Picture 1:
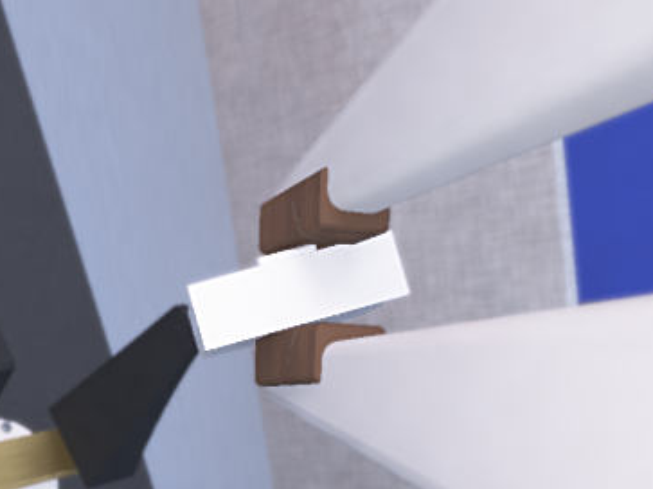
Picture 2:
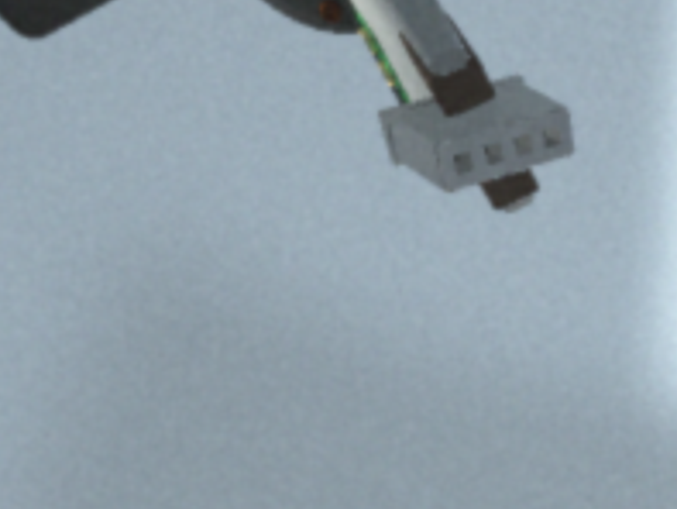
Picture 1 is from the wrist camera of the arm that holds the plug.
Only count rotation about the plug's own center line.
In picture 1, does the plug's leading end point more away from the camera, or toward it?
away
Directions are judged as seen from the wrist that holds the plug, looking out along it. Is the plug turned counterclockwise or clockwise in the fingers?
counterclockwise
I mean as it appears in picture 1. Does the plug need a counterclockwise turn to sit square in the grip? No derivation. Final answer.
no
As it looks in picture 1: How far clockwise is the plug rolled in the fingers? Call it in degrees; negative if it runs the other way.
-17.5
